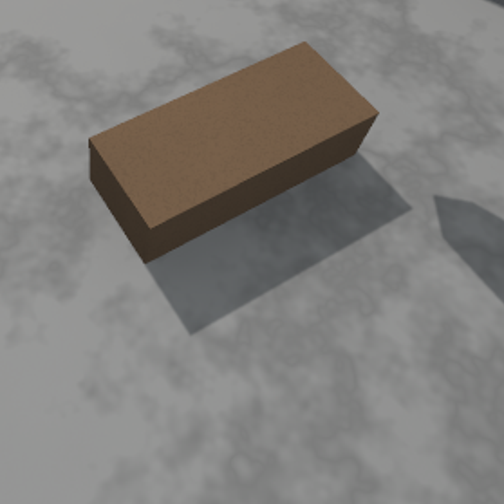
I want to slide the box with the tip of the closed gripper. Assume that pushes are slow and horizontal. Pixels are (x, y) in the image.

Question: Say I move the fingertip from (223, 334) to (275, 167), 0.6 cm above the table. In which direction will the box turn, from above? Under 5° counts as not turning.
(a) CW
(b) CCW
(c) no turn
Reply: b
